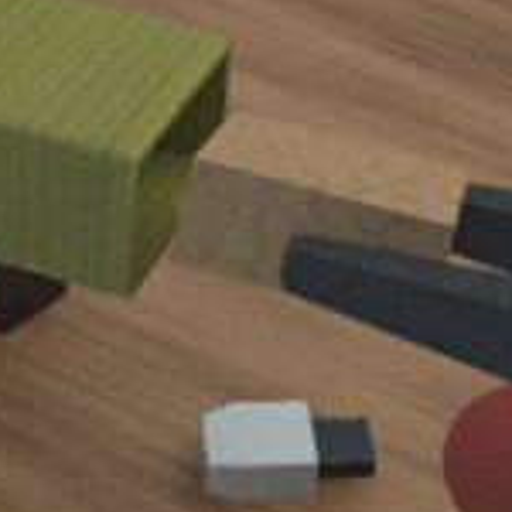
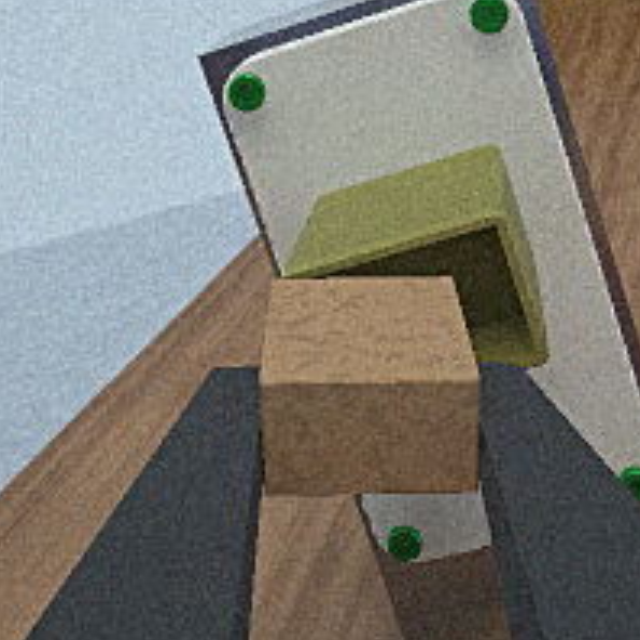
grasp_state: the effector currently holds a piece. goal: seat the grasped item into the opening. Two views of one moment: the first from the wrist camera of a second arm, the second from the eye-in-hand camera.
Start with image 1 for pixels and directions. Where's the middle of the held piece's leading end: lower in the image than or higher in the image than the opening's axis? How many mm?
1.4 mm lower
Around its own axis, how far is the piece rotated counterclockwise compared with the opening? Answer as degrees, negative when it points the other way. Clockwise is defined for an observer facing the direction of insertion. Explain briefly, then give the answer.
Across its leading end, its midline runs from (193, 231) to (215, 131)
Matched to the opening, that would run from (197, 223) to (210, 138)
So it's rolled about 18° clockwise
Final answer: -18
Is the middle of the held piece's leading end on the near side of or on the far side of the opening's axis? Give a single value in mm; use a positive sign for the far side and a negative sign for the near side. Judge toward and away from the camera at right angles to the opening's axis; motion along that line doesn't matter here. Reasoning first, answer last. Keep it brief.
Image 1: leading end at (204, 181), opening at (183, 165)
Image 2: leading end at (362, 325), opening at (413, 319)
Let g be the gap along the axis, d the offset away from image 1's camera, and s the offset downward in image 1
s ≈ 1.4 mm
In image 1 it looks 3.3 mm out along the axis: 0.96 g + 0.28 d = 3.3
In image 2 it looks -7.1 mm across the axis (right is positive): 0.98 d - 0.21 s = -7.1
Solving: g = 5.5 mm, d = -6.9 mm
Final answer: -6.9
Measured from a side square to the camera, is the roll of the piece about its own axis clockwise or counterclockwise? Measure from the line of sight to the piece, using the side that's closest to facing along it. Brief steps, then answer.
Across its leading end, its midline runs from (193, 231) to (215, 131)
Square to the camera, that would run from (189, 233) to (218, 129)
So it's rolled about 19° counterclockwise
Final answer: counterclockwise
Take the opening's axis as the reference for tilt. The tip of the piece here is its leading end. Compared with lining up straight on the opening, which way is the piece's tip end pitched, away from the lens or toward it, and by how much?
Toward the lens, 7°
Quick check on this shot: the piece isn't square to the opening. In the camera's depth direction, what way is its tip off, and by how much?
Toward the camera, 7°
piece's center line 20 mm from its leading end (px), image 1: (345, 219)
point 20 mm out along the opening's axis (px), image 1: (317, 202)
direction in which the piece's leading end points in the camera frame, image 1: [-0.97, -0.25, 0.06]
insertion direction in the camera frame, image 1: [-0.95, -0.25, 0.17]
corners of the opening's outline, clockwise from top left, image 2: (289, 284), (496, 223), (538, 355), (334, 411)
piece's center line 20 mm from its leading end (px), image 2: (366, 385)
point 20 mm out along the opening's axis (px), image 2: (406, 372)
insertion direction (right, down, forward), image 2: [0.11, -0.21, 0.97]
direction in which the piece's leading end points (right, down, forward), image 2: [0.00, -0.24, 0.97]
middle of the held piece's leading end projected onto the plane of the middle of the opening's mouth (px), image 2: (365, 312)
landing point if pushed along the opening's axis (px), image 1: (166, 171)
